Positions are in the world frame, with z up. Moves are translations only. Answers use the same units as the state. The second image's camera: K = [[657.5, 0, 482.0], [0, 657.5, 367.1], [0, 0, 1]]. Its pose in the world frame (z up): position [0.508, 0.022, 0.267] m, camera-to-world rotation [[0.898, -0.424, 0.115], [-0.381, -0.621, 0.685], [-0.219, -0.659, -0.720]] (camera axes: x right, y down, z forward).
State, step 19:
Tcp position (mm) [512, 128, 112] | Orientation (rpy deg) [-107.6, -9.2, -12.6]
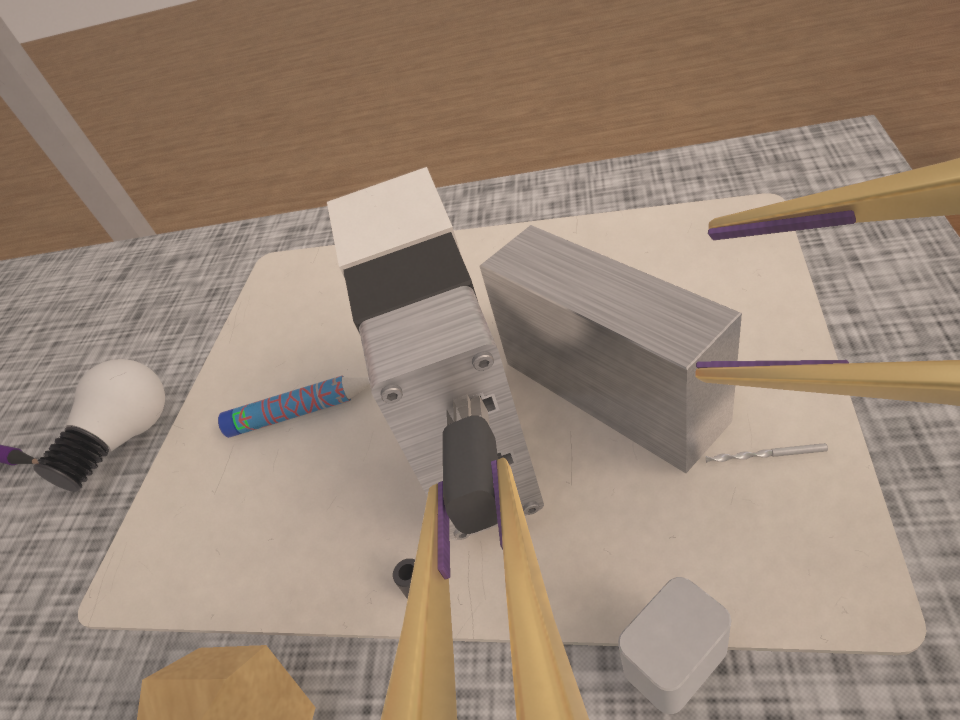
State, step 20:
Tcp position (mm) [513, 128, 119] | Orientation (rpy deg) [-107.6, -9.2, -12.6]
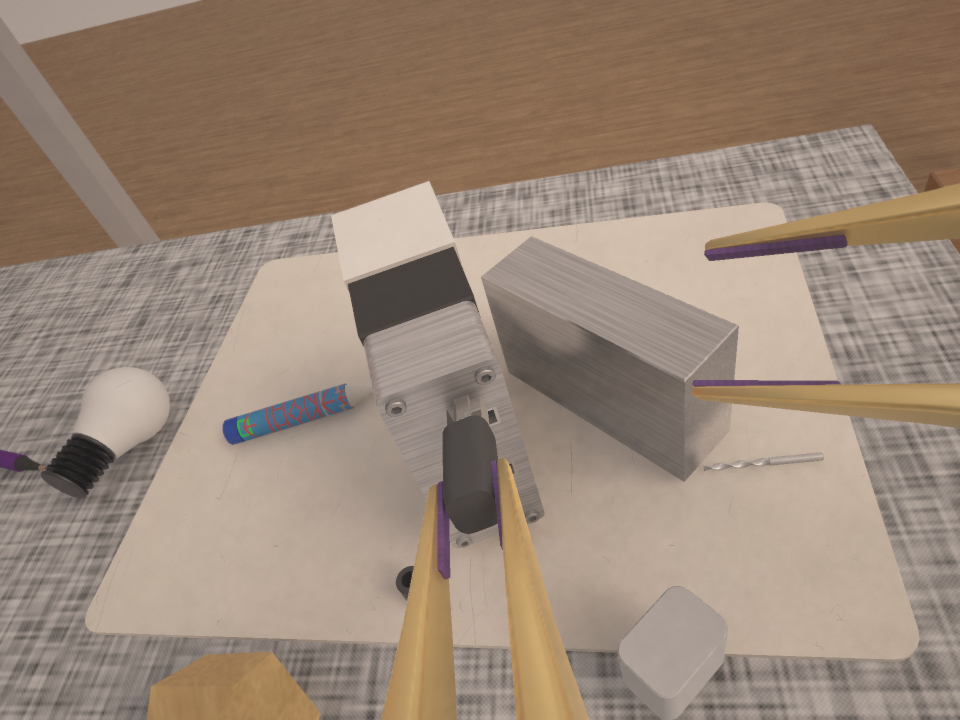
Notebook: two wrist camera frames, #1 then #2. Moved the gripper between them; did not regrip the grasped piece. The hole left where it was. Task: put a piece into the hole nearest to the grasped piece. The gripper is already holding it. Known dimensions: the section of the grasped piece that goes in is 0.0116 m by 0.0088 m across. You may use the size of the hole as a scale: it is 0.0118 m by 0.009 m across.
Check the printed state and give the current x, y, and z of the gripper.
[513, 128, 119]
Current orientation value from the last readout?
[-107.6, -9.2, -12.6]
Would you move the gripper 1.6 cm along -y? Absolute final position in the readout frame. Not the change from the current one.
[513, 112, 119]
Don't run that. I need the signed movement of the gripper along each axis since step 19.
[1, 0, 7]
